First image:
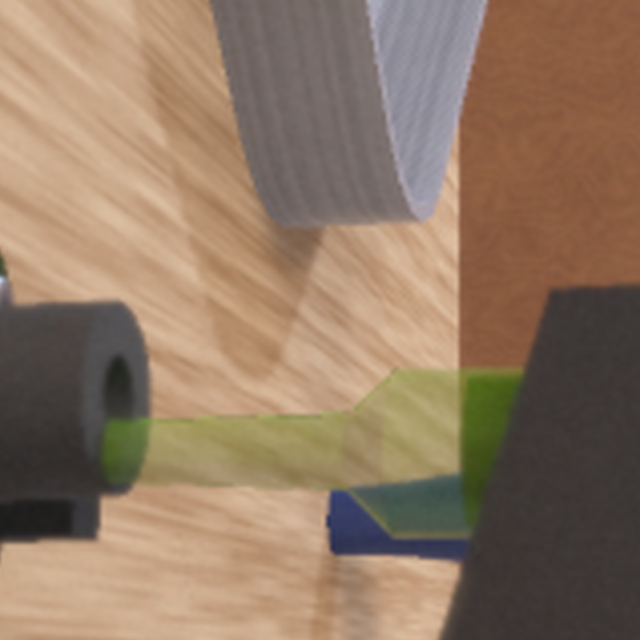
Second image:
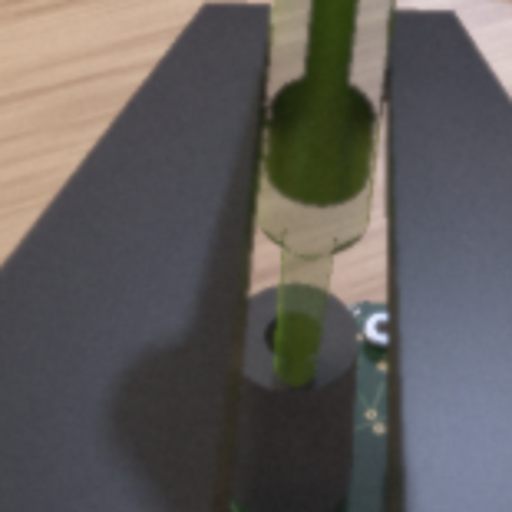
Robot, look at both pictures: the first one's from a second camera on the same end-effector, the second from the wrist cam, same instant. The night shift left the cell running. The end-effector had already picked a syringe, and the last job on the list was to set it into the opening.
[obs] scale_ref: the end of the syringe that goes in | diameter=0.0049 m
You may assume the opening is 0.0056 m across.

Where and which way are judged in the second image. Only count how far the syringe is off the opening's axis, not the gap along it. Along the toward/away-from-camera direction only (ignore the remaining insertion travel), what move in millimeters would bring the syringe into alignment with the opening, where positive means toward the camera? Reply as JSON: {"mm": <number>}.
{"mm": -3.9}
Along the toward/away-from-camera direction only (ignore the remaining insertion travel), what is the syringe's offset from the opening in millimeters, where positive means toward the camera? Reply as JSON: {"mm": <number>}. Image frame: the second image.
{"mm": 3.9}
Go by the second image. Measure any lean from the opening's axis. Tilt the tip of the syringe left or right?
Right
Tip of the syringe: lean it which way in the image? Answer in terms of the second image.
Right
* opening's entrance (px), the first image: [118, 397]
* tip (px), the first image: [112, 451]
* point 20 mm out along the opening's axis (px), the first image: [428, 387]
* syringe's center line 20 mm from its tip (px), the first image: [430, 451]
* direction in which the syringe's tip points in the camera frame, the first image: [-1.00, 0.00, 0.01]
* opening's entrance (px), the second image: [293, 335]
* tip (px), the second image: [295, 368]
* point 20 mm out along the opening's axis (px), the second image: [299, 160]
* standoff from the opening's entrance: 0.3 mm
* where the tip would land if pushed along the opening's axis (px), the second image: [295, 370]
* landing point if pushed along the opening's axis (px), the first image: [107, 451]
